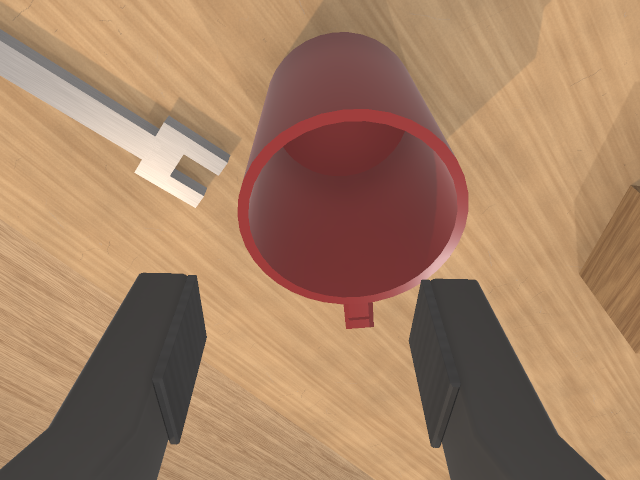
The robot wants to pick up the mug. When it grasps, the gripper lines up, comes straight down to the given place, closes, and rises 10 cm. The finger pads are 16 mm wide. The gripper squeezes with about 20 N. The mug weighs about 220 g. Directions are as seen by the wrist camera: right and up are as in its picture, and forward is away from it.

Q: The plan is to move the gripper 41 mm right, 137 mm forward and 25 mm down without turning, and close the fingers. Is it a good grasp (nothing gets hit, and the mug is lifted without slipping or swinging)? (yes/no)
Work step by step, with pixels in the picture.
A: Open fingertips: [360, 317] and [441, 318]
Their height above the table: 64 mm
Way in: clear.
Between the pads: nothing. They close 6 mm to the side of it.
Answer: no
